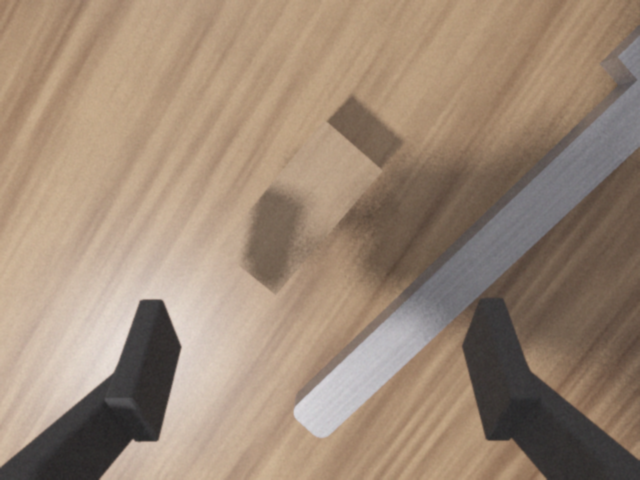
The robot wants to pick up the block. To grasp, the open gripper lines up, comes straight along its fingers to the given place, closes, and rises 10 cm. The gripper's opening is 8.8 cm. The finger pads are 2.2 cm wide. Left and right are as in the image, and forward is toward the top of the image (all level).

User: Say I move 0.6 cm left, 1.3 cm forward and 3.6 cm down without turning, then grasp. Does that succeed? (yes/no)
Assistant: no

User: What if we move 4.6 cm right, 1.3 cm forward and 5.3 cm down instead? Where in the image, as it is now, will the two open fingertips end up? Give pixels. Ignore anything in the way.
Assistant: (327, 248) and (543, 247)

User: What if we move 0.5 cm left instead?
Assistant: (158, 324) and (453, 323)

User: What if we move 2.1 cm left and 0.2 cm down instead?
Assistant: (107, 322) and (399, 321)

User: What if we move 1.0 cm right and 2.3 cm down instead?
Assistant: (222, 301) and (476, 300)
